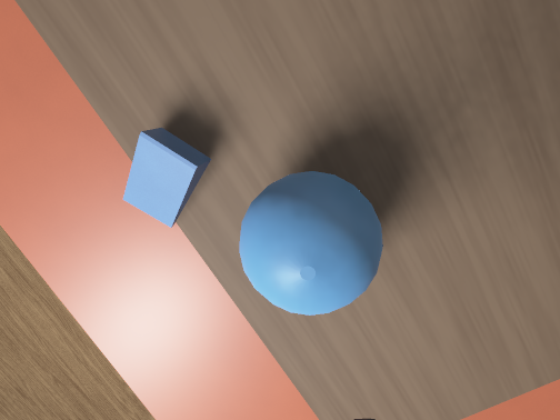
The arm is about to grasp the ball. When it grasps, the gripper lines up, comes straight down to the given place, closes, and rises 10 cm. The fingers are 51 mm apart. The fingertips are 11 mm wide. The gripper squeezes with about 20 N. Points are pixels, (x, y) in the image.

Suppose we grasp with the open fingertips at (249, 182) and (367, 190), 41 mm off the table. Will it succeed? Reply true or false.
false
